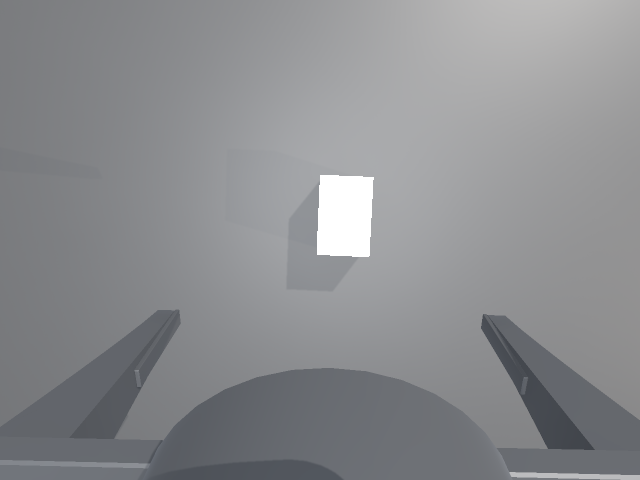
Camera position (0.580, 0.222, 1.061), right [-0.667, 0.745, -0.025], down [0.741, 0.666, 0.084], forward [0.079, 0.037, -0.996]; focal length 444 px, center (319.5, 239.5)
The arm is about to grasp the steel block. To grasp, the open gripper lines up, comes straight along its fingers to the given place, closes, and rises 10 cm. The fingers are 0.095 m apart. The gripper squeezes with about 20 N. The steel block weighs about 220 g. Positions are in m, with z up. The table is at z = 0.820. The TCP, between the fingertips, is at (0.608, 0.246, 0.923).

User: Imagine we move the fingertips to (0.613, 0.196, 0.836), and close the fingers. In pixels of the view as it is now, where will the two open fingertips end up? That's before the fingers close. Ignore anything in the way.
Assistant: (155, 215) and (342, 217)

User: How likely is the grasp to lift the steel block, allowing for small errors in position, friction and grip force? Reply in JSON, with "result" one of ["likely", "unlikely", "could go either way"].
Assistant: {"result": "unlikely"}
